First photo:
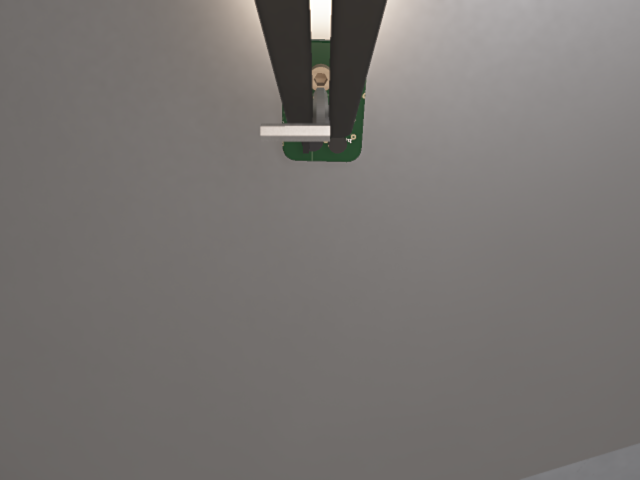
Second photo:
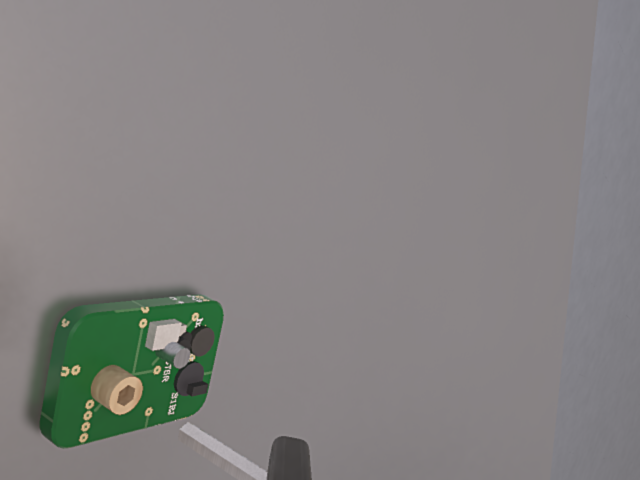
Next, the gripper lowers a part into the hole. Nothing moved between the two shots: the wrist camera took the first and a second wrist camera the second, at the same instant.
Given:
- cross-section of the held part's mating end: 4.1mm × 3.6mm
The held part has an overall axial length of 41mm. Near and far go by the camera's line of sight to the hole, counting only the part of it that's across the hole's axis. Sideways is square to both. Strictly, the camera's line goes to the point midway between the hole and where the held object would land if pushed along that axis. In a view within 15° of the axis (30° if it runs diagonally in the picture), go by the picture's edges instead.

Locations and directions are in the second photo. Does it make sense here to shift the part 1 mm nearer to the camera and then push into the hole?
Yes. It's already straight, so go ahead.
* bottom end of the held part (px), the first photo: x=320, y=93
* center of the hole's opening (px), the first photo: x=320, y=79
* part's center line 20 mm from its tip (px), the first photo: x=320, y=111
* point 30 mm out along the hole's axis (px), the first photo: x=321, y=102
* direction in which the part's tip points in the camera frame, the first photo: [0.00, -0.48, 0.88]
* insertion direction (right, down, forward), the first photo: [0.00, -0.48, 0.88]
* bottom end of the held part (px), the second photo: x=185, y=431
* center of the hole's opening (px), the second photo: x=126, y=395
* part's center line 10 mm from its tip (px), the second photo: x=223, y=456
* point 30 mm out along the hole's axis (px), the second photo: x=235, y=466
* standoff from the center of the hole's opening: 16 mm
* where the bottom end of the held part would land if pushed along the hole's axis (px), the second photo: x=129, y=395
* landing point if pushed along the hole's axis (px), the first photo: x=320, y=82
